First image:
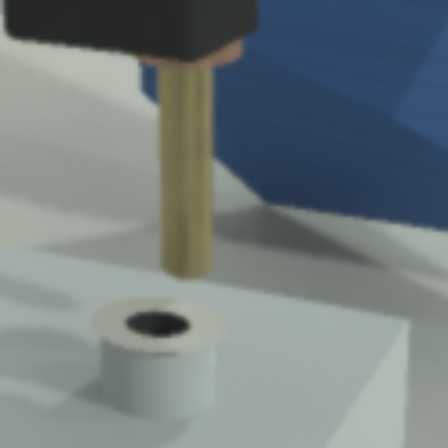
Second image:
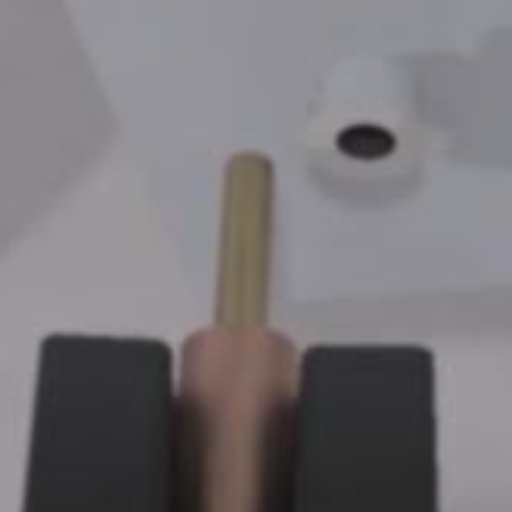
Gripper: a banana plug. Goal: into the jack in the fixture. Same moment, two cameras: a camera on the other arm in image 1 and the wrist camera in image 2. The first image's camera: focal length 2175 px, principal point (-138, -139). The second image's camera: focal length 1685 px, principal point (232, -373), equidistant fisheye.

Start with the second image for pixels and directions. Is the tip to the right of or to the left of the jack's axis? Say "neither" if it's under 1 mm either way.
Left
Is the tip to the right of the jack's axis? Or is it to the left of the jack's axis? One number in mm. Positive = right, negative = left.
-9
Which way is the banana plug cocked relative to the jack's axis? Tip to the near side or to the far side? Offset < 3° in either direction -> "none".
none
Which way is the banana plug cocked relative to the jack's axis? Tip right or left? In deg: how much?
Left, 3°
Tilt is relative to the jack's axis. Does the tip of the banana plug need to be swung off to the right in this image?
Yes.
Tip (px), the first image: (187, 273)
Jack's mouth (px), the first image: (157, 324)
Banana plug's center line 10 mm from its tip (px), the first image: (185, 150)
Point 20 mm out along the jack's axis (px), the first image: (163, 58)
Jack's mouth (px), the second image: (366, 141)
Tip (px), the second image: (249, 161)
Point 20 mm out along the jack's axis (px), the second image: (350, 360)
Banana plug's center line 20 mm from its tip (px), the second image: (238, 377)
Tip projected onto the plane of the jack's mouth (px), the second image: (250, 159)
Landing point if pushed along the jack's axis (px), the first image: (187, 276)
